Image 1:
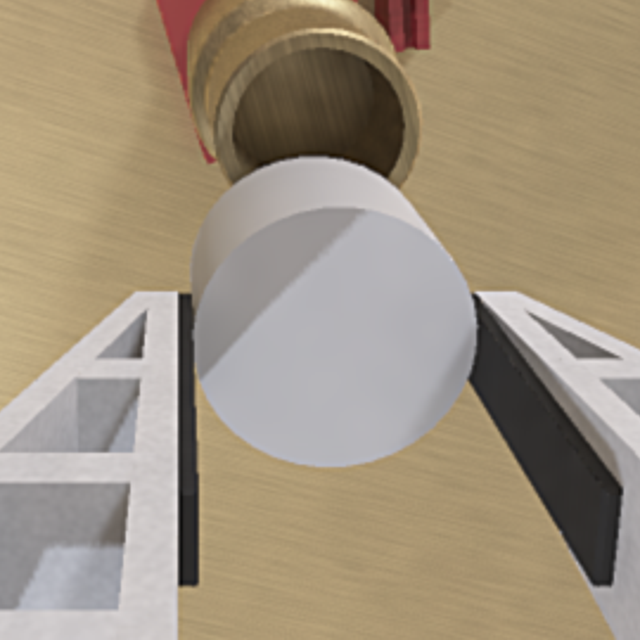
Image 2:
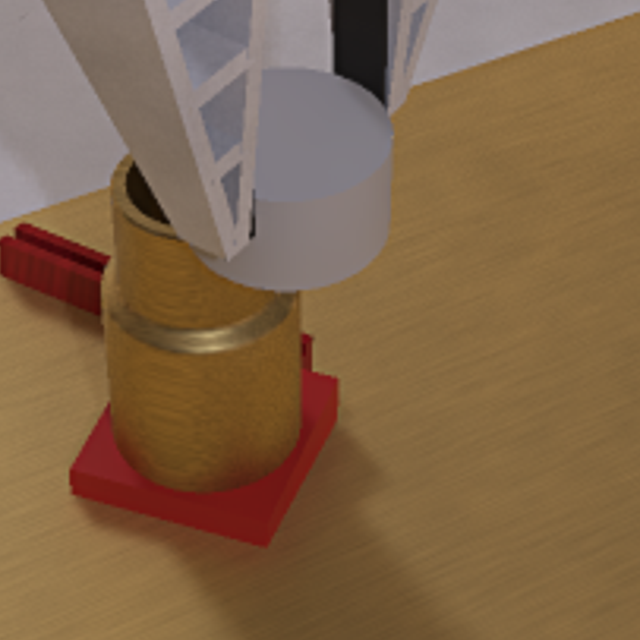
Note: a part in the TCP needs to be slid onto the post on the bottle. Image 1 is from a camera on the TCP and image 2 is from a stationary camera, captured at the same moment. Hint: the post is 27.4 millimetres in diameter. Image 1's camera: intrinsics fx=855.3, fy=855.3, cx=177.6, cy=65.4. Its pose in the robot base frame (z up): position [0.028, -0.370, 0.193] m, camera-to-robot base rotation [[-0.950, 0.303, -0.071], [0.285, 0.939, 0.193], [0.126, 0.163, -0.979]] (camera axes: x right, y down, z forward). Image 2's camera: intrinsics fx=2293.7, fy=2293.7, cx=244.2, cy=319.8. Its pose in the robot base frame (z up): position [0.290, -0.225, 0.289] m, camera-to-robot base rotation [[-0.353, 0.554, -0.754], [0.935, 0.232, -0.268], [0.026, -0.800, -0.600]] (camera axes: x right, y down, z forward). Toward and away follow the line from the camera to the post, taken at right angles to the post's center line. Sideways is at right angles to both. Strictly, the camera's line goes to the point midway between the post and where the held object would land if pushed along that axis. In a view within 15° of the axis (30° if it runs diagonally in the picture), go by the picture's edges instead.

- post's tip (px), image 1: [318, 132]
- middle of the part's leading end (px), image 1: [309, 271]
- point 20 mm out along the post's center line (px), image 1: [348, 184]
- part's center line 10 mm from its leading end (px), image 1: [322, 307]
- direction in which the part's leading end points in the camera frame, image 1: [-0.01, -0.20, 0.98]
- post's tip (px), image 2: [195, 181]
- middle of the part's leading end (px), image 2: [287, 222]
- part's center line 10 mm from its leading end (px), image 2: [286, 173]
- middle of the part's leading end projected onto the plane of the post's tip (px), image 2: [287, 230]
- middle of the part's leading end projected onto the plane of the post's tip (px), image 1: [308, 266]

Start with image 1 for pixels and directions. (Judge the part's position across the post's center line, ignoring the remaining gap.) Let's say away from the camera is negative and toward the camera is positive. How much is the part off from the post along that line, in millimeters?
-16.8 mm

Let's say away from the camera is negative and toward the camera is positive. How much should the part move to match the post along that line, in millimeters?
+16.8 mm
